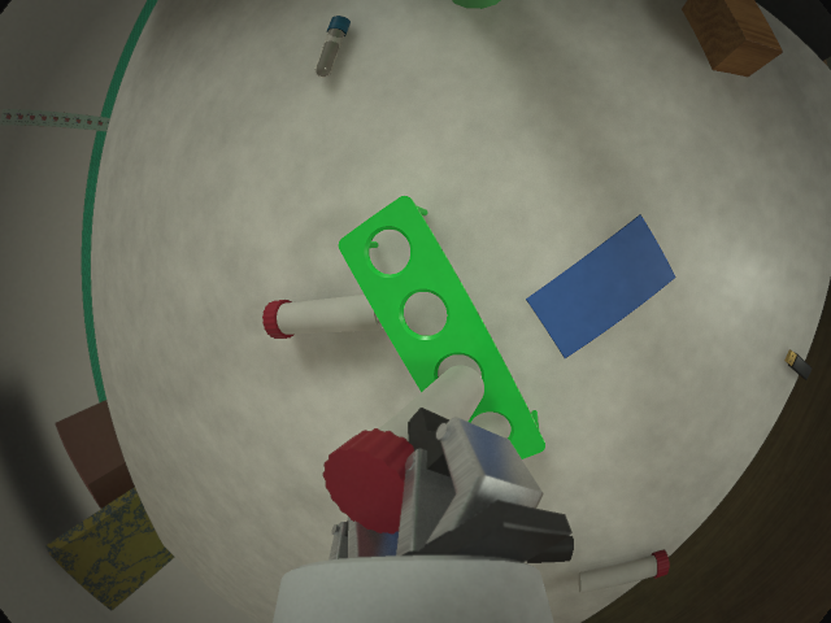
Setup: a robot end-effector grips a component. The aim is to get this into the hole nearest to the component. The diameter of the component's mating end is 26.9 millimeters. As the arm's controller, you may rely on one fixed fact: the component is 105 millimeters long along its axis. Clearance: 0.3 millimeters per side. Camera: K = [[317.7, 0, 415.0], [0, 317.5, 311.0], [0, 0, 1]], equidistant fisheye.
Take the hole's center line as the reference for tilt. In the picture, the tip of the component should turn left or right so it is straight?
left
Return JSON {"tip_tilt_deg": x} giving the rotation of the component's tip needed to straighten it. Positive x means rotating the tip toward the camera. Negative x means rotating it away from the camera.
{"tip_tilt_deg": 2}
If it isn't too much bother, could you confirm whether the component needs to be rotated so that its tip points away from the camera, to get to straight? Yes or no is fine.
No
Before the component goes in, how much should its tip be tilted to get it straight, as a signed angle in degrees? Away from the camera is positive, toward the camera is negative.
-2°
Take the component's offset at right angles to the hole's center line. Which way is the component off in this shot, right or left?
It's off to the right.
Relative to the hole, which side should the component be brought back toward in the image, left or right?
Left
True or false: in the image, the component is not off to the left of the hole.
True
